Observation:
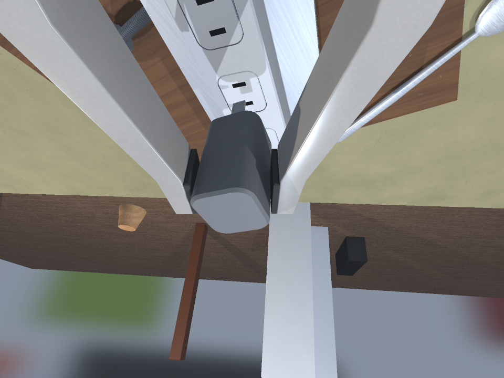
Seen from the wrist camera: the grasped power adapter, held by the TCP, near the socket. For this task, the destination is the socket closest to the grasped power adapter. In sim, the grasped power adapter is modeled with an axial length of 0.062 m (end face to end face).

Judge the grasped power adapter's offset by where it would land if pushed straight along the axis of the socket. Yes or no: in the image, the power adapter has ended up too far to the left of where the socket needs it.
No

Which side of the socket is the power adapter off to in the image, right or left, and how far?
Right, 2 mm

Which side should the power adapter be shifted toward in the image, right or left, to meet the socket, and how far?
Left, 2 mm

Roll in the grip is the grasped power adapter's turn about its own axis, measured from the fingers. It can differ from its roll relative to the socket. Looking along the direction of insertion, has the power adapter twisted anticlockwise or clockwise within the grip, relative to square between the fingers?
anticlockwise

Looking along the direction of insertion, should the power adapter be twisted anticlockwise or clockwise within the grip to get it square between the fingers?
clockwise

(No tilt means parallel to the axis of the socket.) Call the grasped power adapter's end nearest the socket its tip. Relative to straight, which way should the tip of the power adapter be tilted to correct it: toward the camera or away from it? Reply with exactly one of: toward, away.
toward

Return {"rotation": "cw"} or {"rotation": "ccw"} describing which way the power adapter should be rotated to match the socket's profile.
{"rotation": "cw"}

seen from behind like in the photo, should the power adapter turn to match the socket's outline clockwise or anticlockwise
clockwise

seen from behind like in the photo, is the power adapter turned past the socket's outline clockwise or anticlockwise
anticlockwise
